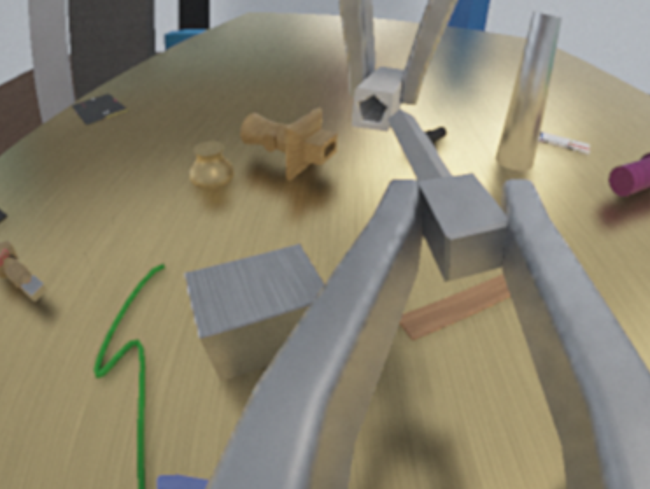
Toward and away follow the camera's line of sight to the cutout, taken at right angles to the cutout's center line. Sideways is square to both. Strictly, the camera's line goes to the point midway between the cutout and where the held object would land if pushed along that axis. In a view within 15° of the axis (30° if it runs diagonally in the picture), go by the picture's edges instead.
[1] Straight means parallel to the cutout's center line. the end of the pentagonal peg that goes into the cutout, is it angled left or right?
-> left
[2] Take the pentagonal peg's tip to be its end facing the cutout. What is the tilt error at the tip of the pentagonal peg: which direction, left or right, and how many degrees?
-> Left, 21°
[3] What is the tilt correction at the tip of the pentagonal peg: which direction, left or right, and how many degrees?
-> Right, 21°
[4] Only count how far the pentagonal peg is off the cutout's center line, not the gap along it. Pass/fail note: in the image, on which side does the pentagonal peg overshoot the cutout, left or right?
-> Right
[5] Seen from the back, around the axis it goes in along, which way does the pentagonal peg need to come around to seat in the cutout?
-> Clockwise
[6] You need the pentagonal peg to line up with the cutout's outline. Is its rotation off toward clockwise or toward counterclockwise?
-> It's off toward counterclockwise.
